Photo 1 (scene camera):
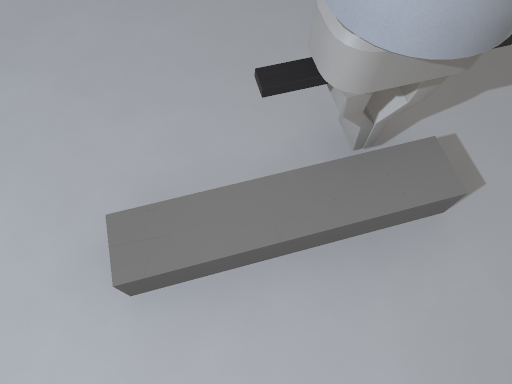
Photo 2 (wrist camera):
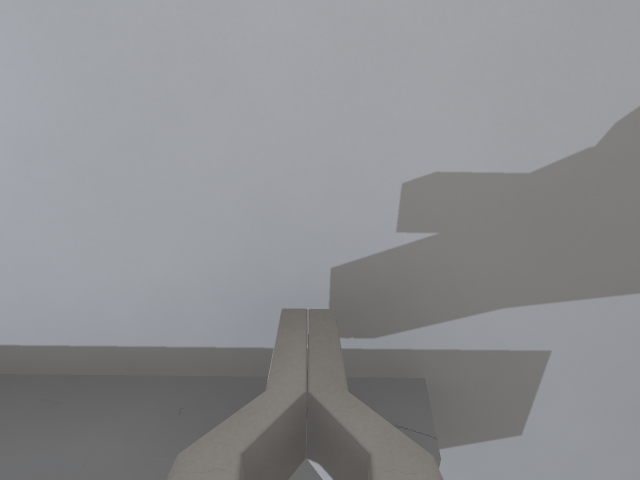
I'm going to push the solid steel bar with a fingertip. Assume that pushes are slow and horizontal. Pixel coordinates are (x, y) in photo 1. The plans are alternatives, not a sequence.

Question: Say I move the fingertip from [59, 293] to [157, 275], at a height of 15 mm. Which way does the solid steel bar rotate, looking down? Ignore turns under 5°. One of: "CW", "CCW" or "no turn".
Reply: no turn

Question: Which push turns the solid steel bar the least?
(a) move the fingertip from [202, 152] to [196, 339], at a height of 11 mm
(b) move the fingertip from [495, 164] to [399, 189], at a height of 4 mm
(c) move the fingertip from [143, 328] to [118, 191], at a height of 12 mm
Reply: (b)

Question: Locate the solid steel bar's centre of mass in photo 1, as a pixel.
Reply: [287, 213]
